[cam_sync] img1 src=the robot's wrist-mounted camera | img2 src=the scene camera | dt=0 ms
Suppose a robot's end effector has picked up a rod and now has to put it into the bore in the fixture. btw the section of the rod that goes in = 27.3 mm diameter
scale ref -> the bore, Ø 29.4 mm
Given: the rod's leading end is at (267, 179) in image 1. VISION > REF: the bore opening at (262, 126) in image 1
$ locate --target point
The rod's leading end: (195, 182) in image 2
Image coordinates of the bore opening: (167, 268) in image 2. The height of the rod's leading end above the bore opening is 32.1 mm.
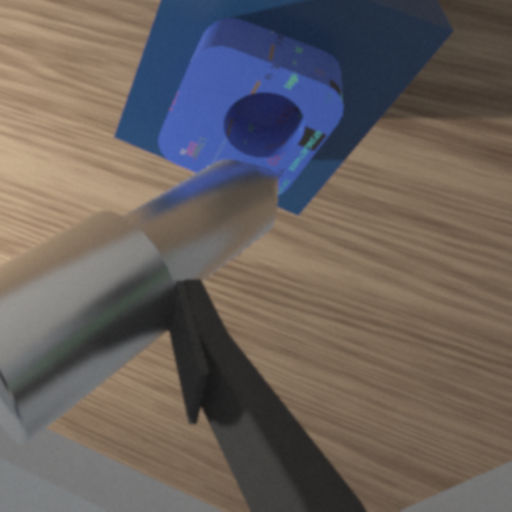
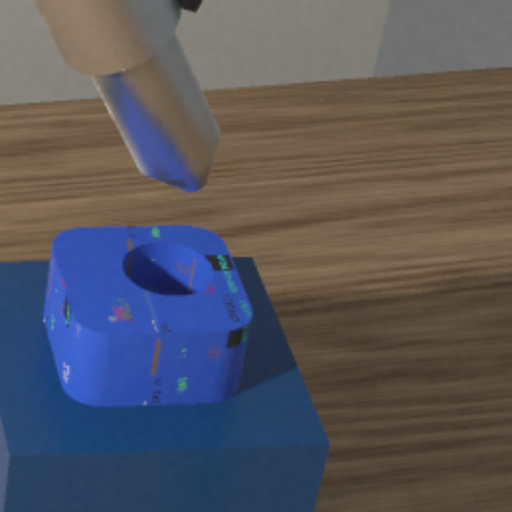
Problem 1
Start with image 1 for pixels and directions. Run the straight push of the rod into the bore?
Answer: Not yet. Swing the rod's back end 29° right and 6° away from the camera, pivoting on its tip. Shift the rod 4.2 mm left and 0.9 mm toward the camera. Then push it straight in.
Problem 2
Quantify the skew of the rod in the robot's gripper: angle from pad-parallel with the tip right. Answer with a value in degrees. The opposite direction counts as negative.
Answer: +51
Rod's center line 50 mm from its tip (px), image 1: (164, 247)
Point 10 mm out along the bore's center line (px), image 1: (260, 140)
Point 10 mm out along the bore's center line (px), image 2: (172, 242)
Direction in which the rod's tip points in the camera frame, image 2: [0.41, 0.57, 0.71]
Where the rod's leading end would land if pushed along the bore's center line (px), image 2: (180, 267)
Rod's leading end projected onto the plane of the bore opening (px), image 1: (273, 129)
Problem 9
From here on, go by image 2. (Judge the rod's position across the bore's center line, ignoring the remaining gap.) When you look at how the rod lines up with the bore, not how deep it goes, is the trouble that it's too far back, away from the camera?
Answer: Yes
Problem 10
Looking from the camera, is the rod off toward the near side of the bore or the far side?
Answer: Far side
